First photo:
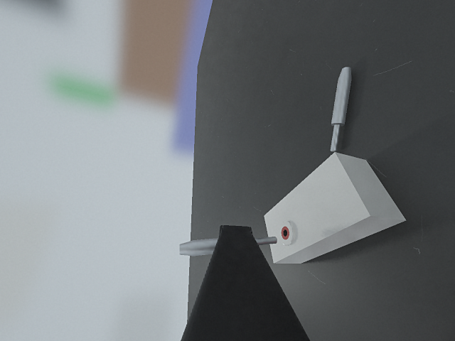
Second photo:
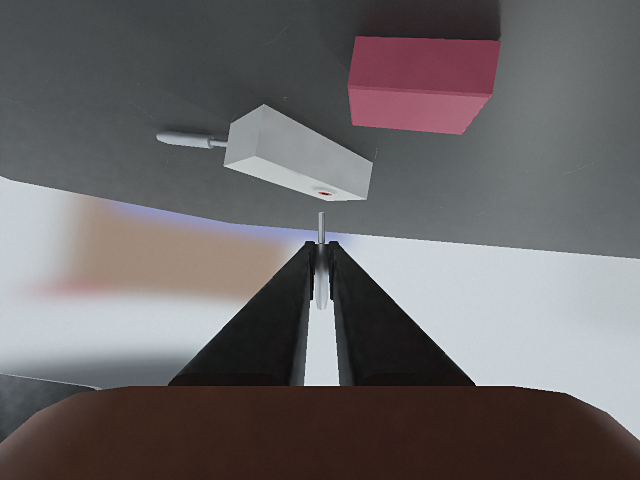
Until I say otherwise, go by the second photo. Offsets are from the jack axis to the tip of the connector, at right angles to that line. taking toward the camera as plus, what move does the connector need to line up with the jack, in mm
-9.7 mm
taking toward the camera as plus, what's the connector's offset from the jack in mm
+9.7 mm
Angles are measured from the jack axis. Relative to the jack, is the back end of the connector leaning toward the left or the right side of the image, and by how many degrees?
Toward the right side, 10 degrees
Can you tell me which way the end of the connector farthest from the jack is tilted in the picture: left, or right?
Right
